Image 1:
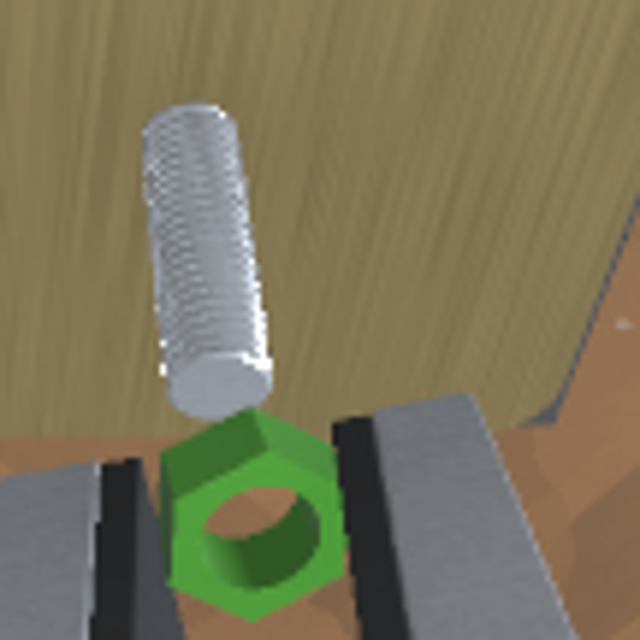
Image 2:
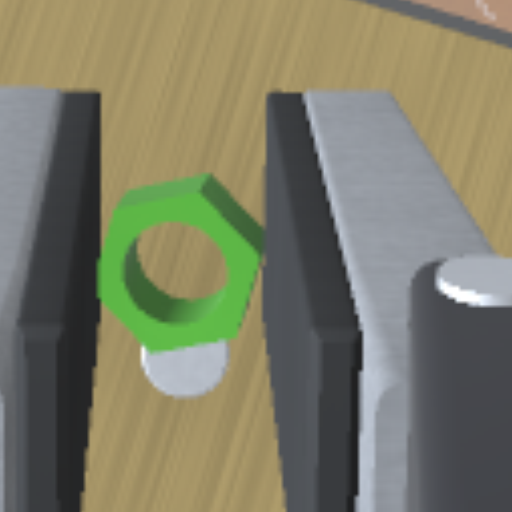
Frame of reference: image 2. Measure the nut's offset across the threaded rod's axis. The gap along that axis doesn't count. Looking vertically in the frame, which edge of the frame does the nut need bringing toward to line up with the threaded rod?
The bottom edge
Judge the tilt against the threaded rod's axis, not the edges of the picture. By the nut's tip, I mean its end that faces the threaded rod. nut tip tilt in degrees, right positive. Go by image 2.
10
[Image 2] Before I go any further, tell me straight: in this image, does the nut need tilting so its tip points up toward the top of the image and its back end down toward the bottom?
No
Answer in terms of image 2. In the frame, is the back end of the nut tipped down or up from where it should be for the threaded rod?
down
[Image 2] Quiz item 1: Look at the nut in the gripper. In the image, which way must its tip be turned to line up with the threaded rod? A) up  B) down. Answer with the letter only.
B
